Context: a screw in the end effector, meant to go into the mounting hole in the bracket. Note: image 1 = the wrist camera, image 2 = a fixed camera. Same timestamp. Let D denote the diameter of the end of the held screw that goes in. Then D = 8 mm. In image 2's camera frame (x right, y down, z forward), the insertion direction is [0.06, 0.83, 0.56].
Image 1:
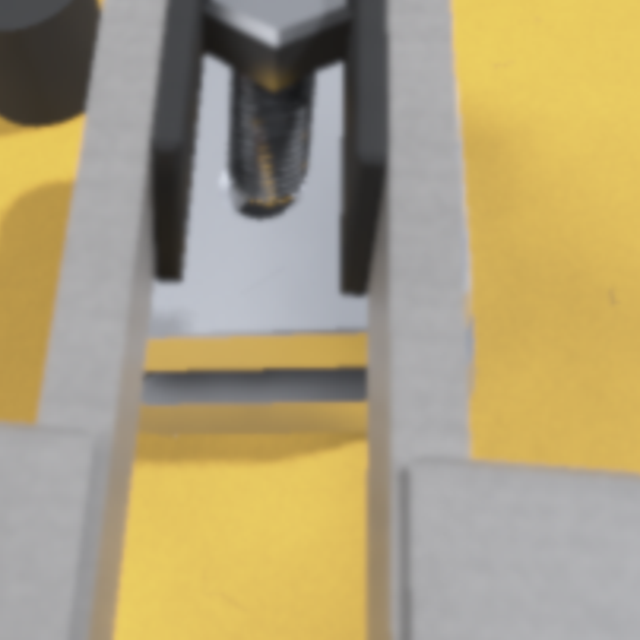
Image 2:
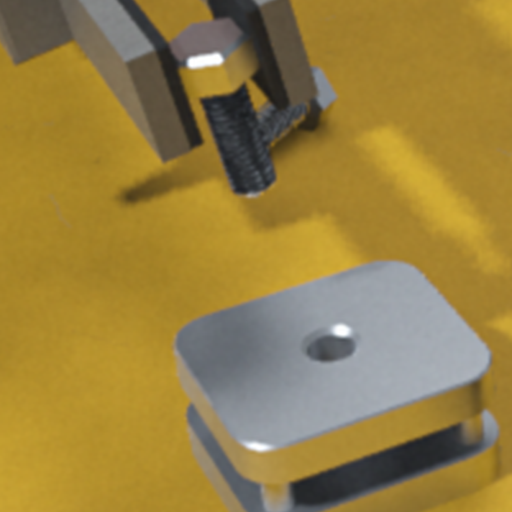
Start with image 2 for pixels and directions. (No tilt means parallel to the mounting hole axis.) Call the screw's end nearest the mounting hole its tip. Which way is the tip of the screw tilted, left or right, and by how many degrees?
Right, 9 degrees
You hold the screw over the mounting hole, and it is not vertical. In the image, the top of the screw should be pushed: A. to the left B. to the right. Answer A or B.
B
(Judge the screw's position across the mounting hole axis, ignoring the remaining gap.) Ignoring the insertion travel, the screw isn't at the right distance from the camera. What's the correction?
Bring it closer to the camera.
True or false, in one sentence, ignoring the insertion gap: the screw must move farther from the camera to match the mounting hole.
False, it must not move farther from the camera.
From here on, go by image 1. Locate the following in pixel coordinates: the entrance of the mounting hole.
[261, 185]
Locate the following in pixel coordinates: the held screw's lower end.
[267, 172]
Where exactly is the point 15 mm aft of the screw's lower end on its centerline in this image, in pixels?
[273, 73]
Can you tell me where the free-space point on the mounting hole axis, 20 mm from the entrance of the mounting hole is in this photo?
[238, 73]
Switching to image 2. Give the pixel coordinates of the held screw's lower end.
[254, 183]
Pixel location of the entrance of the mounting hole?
[331, 344]
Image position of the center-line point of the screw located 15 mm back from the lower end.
[228, 107]
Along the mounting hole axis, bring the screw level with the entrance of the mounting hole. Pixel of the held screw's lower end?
[272, 304]
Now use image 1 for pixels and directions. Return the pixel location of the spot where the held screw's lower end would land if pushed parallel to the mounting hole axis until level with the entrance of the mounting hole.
[294, 304]
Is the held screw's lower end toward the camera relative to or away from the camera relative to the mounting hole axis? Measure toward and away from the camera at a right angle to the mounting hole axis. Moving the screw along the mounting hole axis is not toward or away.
Toward
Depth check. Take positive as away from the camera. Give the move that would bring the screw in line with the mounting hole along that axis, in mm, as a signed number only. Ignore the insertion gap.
+16
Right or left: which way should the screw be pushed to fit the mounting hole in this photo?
It should be pushed to the left.
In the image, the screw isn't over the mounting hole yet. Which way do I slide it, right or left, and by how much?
Left, 1 mm
